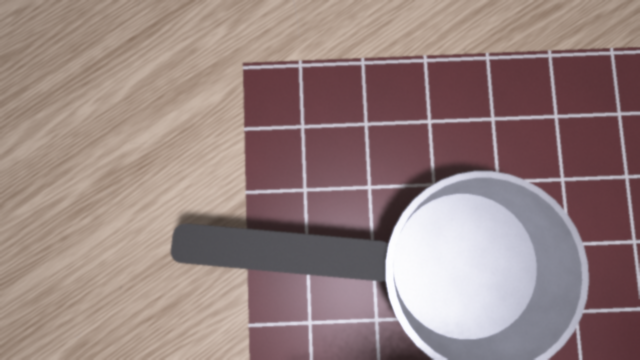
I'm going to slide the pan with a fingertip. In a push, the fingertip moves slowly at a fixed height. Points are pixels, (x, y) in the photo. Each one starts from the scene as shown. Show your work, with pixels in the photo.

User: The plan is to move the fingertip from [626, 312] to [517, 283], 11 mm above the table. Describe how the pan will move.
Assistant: Center of mass: [451, 265]
The line of the push goes through the center of mass.
That leaves almost no lever to turn it.
Answer: It slides along with almost no turn.

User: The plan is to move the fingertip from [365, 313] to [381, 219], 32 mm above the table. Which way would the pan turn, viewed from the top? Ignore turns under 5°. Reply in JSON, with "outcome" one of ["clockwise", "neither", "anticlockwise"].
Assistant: Center of mass: [451, 265]
Looking along the push, its line passes 49 mm left of the center of mass.
Pushing on the left turns it clockwise.
Answer: {"outcome": "clockwise"}

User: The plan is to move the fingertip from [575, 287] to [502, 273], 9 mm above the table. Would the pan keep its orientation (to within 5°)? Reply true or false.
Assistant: Center of mass: [451, 265]
Looking along the push, its line passes 1 mm right of the center of mass.
That leaves almost no lever to turn it.
Answer: true

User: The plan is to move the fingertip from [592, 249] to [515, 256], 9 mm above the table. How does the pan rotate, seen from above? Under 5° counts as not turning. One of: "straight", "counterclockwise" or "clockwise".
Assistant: Center of mass: [451, 265]
Looking along the push, its line passes 1 mm right of the center of mass.
That leaves almost no lever to turn it.
Answer: straight

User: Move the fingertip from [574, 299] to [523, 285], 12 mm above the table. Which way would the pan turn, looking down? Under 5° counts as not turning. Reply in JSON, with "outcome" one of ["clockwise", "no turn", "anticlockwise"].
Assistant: Center of mass: [451, 265]
The line of the push goes through the center of mass.
That leaves almost no lever to turn it.
Answer: {"outcome": "no turn"}
